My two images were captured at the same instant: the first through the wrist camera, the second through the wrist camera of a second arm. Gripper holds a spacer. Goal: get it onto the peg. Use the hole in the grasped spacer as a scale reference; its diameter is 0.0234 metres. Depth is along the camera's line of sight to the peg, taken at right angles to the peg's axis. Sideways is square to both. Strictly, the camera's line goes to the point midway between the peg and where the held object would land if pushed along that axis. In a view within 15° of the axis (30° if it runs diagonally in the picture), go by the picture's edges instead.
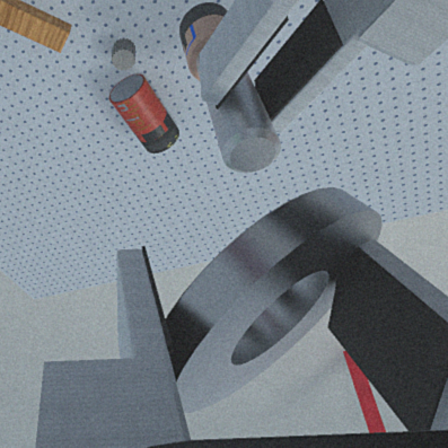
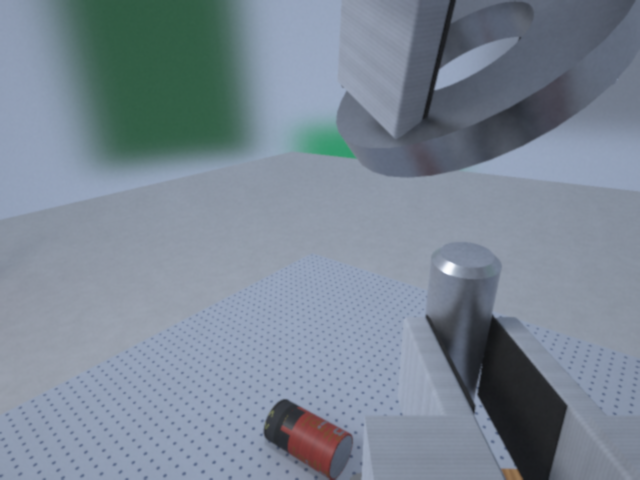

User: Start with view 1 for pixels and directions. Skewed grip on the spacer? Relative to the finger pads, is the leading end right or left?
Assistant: Left
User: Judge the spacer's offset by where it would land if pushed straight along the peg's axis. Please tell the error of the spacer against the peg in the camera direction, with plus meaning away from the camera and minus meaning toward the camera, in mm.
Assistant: +7.3 mm
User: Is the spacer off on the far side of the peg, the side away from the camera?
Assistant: Yes
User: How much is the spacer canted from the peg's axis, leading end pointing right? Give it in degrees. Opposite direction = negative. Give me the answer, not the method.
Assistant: -31
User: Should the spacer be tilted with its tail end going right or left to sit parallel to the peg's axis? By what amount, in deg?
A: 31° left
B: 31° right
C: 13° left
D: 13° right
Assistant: A
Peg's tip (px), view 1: (252, 155)
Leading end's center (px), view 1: (252, 292)
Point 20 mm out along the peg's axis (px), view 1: (276, 219)
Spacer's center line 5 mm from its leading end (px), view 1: (273, 313)
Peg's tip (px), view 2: (466, 253)
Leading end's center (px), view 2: (471, 80)
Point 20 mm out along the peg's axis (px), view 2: (482, 149)
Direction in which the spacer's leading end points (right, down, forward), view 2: [0.55, 0.62, 0.56]
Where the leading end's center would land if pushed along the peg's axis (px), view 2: (451, 228)
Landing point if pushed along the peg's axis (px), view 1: (224, 187)
